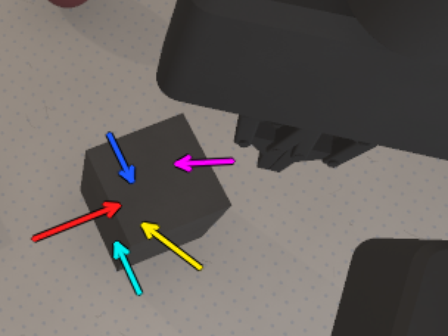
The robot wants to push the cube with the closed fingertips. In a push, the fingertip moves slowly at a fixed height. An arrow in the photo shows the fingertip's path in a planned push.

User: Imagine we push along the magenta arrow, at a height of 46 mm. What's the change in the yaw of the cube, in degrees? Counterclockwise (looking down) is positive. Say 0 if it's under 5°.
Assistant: 28
